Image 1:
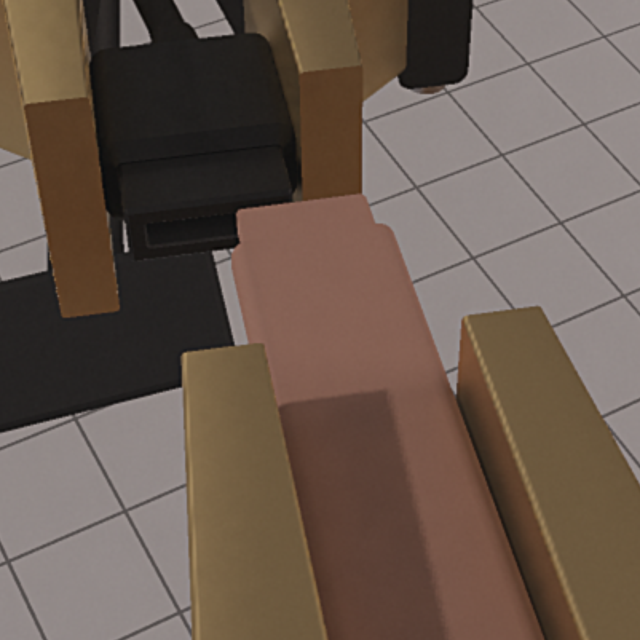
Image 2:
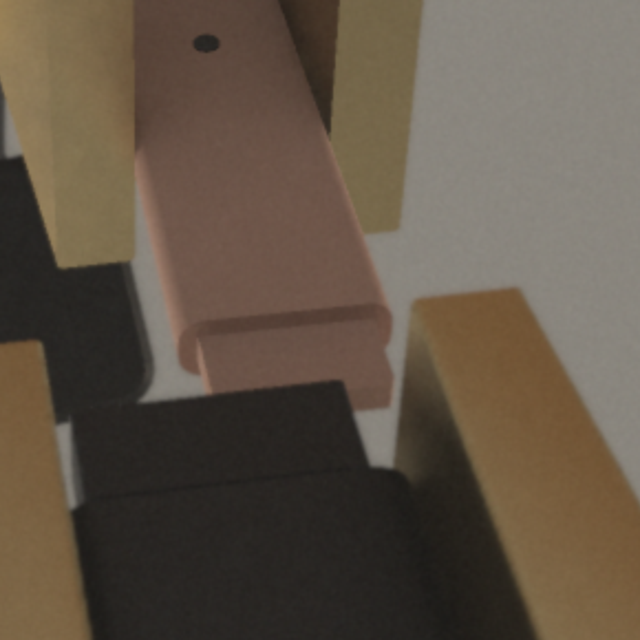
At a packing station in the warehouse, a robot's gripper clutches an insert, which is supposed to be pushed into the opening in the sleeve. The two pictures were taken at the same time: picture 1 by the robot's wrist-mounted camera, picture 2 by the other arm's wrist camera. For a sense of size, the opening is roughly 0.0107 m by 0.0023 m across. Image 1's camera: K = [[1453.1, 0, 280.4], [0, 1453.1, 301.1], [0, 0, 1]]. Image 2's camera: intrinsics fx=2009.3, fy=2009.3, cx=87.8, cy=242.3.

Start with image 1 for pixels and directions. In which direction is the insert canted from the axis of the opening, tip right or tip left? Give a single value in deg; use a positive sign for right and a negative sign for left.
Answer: -1

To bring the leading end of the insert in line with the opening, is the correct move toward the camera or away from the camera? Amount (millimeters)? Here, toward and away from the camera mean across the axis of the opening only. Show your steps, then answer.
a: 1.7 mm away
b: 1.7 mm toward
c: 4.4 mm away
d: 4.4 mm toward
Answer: Tip at (300, 211), opening at (211, 228)
Gap along the axis ≈ 5.8 mm
Pushed straight in, it lands at (288, 167)
Its miss has a component of 41.6 px toward the camera
Scale that way ≈ 9.42 px/mm
Offset = 41.6 / 9.42 = 4.4 mm
Final answer: c

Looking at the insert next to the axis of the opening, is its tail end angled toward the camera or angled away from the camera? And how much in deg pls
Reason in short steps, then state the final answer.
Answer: If it were straight, the insert would be seen about 40° from end-on
It's seen about 38° from end-on
Its tail end leans 40 - 38 = 2° toward the camera, so its tip points away from the camera
Final answer: toward, 2 degrees
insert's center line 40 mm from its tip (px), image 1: (421, 617)
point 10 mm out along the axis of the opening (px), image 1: (226, 307)
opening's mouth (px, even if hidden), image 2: (205, 428)
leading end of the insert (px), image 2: (305, 405)
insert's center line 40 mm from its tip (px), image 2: (188, 14)
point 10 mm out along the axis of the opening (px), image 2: (173, 298)
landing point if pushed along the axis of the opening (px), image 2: (328, 482)

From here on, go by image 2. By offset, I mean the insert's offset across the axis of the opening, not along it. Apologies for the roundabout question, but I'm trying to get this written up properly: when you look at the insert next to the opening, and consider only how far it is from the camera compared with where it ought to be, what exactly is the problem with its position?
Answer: It's too far from the camera

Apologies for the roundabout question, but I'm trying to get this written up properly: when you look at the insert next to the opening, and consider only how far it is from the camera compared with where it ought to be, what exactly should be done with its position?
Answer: Move it closer to the camera
